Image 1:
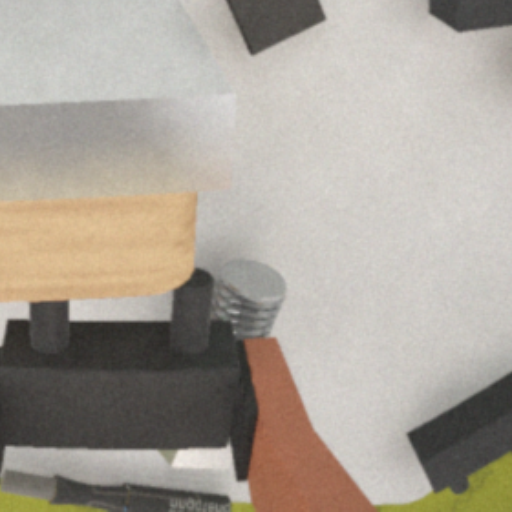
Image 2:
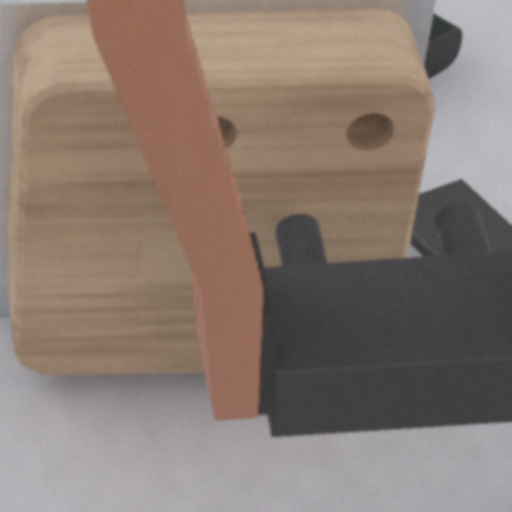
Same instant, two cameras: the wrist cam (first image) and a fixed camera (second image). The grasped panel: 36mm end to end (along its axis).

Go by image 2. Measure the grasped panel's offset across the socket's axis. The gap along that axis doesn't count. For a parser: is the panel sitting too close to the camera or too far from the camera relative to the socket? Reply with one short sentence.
It is too far from the camera.
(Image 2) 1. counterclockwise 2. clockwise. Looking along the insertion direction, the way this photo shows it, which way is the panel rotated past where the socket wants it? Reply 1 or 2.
1
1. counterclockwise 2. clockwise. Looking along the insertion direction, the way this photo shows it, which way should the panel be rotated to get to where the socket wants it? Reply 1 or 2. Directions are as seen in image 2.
2
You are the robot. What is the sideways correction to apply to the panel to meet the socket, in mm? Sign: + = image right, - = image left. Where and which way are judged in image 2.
-8.7 mm
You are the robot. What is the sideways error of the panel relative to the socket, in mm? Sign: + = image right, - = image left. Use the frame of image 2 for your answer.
+8.7 mm
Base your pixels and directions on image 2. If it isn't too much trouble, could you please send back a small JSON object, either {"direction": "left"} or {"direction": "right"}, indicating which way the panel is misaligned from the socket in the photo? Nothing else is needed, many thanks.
{"direction": "right"}
